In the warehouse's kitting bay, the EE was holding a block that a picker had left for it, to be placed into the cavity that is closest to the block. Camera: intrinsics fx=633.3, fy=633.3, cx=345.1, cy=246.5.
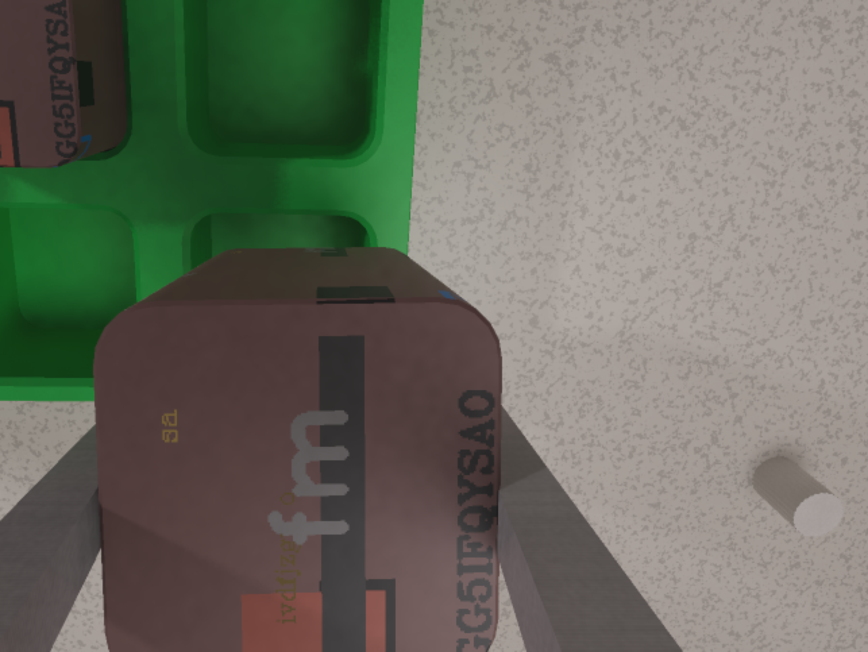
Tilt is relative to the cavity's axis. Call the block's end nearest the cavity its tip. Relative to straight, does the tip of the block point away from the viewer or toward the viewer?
away

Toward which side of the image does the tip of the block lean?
Right

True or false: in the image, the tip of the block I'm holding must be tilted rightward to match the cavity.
False

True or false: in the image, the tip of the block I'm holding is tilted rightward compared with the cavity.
True

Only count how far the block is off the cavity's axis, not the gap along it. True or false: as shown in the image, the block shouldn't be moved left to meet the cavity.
False

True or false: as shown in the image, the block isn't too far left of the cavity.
True

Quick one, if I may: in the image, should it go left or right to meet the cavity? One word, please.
left

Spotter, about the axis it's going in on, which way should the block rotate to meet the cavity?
Clockwise

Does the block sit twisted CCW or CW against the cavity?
It sits twisted 2° CCW.
